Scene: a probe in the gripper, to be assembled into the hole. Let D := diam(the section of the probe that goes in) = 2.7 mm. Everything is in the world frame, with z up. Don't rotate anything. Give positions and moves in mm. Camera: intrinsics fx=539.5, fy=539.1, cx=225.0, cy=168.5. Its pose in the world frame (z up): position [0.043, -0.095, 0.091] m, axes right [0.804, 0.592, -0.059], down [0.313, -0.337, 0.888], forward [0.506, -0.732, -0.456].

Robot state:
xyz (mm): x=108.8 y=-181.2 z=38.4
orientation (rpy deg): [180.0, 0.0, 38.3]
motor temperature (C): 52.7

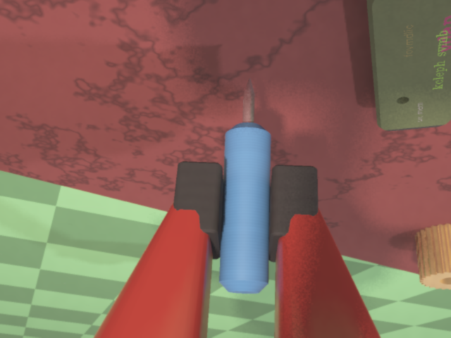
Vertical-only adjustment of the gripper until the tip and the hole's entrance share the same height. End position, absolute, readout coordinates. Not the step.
x=108.8 y=-181.2 z=35.7
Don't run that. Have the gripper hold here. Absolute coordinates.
x=108.8 y=-181.2 z=38.4
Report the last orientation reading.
[180.0, 0.0, 38.3]
